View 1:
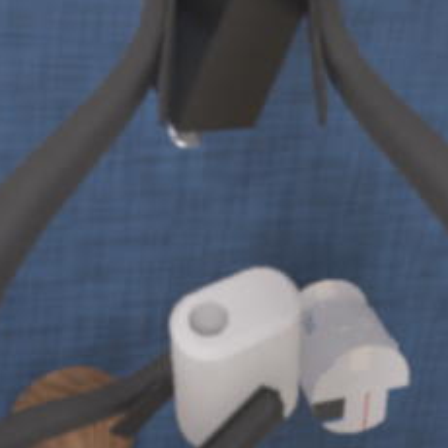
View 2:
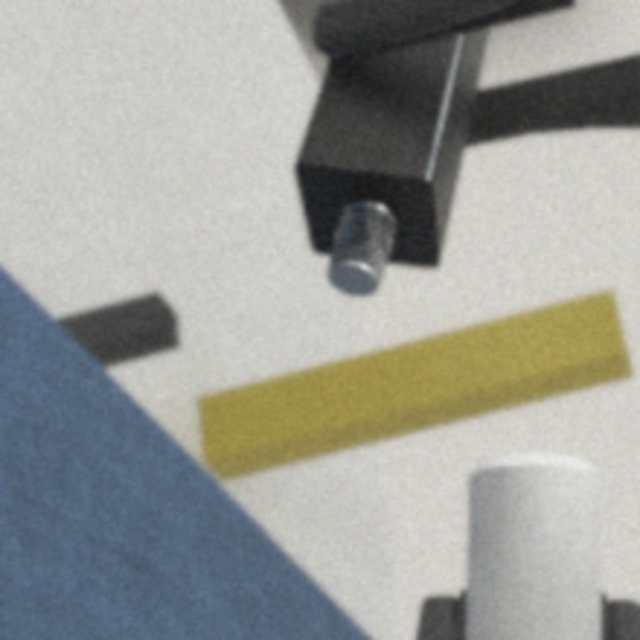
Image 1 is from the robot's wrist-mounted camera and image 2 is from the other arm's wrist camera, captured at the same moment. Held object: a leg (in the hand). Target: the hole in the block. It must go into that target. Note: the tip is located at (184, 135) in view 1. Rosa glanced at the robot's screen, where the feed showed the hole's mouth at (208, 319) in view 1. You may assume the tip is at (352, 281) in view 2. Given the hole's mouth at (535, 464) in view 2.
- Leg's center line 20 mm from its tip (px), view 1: (212, 68)
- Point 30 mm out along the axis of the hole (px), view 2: (537, 251)
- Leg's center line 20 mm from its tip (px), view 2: (381, 175)
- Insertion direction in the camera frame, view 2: [-0.01, 0.98, -0.17]
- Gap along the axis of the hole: 27.9 mm
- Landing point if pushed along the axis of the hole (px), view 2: (346, 473)
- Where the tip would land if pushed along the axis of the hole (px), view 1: (189, 222)
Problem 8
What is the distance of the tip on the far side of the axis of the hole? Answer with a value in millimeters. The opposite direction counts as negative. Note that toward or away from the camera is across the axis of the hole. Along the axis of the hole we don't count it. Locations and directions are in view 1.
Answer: 26.8
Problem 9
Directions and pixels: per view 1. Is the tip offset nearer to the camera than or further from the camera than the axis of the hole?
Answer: Further
